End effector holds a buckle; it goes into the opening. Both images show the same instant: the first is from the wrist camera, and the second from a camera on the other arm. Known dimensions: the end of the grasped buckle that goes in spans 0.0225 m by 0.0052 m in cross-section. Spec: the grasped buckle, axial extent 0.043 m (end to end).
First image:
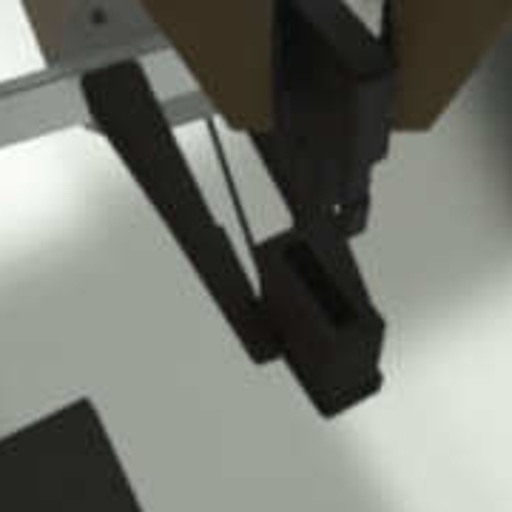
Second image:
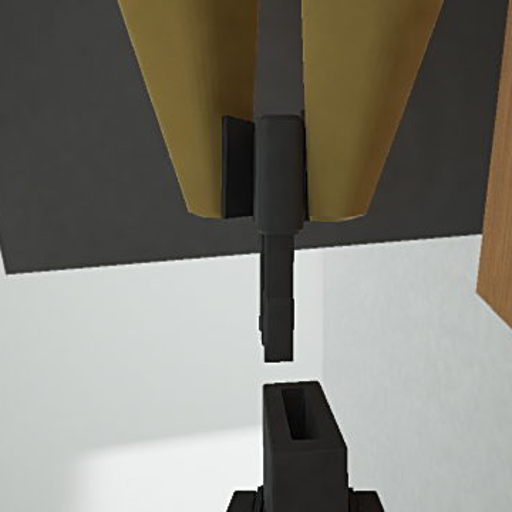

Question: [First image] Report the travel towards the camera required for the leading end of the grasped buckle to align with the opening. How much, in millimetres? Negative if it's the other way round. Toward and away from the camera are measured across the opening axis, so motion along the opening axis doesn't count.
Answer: +8.7

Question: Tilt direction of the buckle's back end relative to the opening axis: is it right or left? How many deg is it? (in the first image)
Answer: Left, 1°

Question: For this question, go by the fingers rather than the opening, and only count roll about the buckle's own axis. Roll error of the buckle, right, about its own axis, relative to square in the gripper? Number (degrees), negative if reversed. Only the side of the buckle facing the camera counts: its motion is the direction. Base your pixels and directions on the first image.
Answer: +31

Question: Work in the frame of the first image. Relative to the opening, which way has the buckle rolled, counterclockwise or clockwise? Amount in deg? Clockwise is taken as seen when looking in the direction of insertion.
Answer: 0°
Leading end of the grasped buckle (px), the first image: [327, 200]
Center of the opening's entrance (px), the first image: [319, 283]
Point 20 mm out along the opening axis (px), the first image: [321, 224]
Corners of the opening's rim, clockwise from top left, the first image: [279, 249], [302, 238], [361, 318], [337, 330]
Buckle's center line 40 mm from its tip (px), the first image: [331, 32]
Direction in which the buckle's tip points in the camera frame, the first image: [0.00, 0.45, 0.89]
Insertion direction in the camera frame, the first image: [-0.01, 0.45, 0.89]
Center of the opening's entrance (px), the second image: [299, 410]
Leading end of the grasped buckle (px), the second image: [274, 343]
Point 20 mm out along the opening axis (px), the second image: [298, 313]
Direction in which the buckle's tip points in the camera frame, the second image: [0.00, 1.00, -0.04]
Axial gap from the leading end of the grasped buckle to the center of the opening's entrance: 16.3 mm
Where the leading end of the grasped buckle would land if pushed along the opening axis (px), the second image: [275, 428]
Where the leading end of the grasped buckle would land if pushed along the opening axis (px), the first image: [325, 248]

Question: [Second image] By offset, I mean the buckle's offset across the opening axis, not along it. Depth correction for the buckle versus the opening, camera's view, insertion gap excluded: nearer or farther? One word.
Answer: farther
